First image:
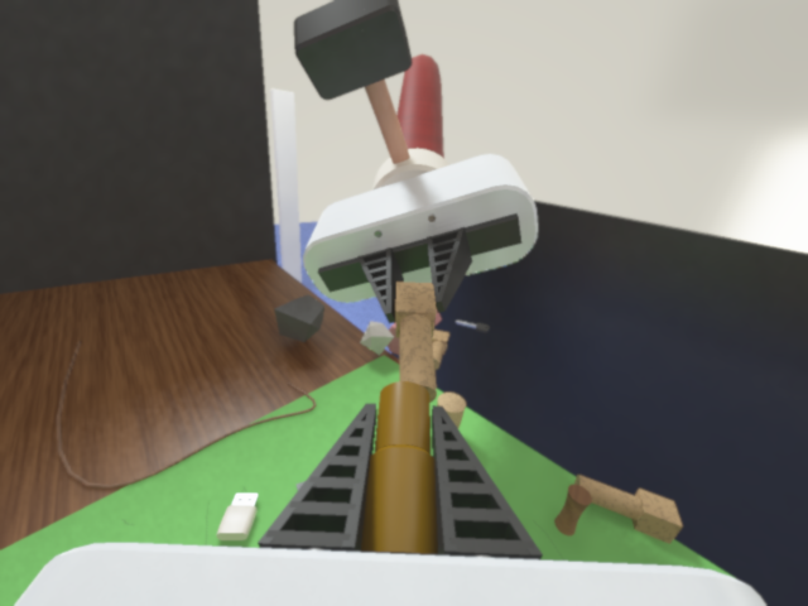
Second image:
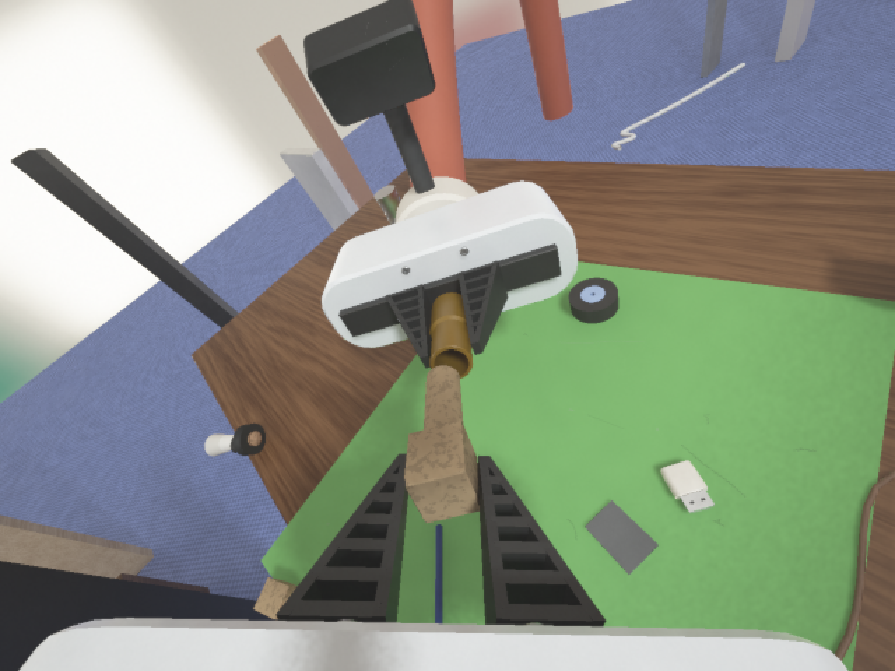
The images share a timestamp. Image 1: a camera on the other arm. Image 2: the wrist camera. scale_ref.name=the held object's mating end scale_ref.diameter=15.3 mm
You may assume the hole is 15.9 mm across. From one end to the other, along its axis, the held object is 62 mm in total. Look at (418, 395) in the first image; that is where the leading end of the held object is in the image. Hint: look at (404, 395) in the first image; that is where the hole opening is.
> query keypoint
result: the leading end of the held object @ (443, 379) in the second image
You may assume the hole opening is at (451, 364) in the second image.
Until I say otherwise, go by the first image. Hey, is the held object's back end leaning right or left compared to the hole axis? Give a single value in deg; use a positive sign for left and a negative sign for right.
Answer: 2.0

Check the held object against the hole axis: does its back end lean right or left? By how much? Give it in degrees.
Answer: Left, 2.0°

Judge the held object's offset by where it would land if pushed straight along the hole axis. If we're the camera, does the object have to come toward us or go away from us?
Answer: toward us

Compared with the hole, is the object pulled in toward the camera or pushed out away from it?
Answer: Pushed out

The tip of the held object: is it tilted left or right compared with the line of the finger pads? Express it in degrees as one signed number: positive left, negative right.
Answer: -1.4
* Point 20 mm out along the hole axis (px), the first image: (406, 356)
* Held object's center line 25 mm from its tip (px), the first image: (416, 348)
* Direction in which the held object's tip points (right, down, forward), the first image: [0.00, 0.68, -0.74]
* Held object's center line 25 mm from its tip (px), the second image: (443, 417)
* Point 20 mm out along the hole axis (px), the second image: (451, 393)
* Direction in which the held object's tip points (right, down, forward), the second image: [-0.02, -0.49, 0.87]
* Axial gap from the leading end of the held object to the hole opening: 0.0032 m
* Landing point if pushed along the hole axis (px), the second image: (443, 375)
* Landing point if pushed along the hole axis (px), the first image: (418, 402)

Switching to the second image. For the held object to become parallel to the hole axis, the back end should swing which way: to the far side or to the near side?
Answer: Far side

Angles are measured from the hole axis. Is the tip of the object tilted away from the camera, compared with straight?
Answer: Yes

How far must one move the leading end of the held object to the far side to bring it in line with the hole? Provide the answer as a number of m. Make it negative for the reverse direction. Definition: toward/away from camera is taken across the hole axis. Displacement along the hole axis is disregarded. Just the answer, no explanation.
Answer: -0.0062
